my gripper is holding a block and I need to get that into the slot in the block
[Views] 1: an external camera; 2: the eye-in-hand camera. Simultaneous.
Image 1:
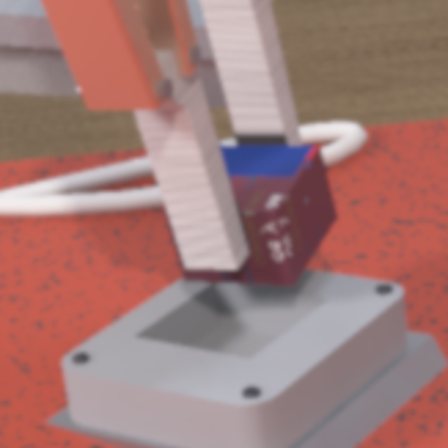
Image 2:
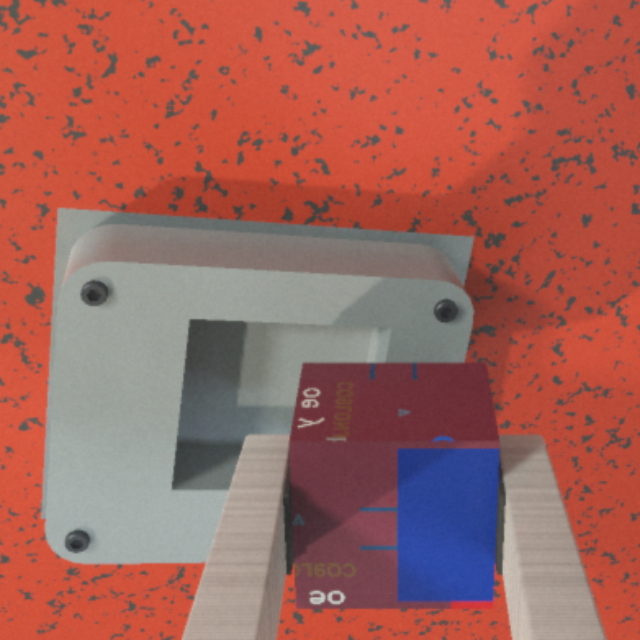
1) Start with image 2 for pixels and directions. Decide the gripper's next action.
Swing the block's rear end 10° right and 4° farther from the camera, pivoting on its leading end. Roll it 9° clockwise, as seen from its rear end. Move the block 17.6 mm left and 4.1 mm closer to the camera. Then slide it straight in.
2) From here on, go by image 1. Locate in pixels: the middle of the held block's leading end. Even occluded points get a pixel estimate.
(262, 249)
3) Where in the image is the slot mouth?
(231, 318)
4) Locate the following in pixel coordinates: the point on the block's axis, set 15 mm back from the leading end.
(248, 198)
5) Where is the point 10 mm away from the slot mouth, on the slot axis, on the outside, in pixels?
(226, 280)
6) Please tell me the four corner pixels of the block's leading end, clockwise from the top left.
(232, 215), (338, 217), (294, 286), (184, 281)
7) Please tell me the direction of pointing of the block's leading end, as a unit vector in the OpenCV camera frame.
[0.22, 0.84, 0.50]
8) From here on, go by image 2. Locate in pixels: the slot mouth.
(280, 409)
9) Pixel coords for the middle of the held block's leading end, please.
(394, 440)
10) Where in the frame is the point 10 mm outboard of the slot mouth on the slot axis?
(285, 446)
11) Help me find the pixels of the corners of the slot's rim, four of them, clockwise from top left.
(189, 318), (391, 327), (361, 490), (171, 489)
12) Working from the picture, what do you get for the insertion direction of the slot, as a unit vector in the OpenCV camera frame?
[-0.19, -0.35, 0.92]
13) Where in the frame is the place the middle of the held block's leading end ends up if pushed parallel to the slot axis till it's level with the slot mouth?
(383, 403)
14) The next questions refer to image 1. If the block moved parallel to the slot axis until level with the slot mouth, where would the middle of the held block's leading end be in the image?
(266, 287)
